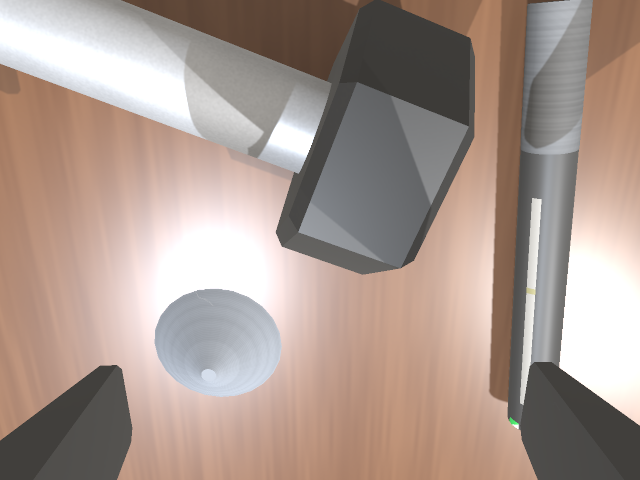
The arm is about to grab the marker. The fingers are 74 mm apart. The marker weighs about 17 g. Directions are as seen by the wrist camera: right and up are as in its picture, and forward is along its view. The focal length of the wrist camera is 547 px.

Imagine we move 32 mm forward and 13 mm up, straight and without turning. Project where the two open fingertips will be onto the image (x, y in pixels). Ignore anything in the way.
(173, 307) and (476, 305)

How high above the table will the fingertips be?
51 mm

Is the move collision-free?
Yes.

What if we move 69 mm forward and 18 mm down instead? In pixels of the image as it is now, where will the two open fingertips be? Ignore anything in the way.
(205, 391) and (441, 389)

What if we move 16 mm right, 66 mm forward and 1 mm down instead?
(254, 339) and (496, 337)
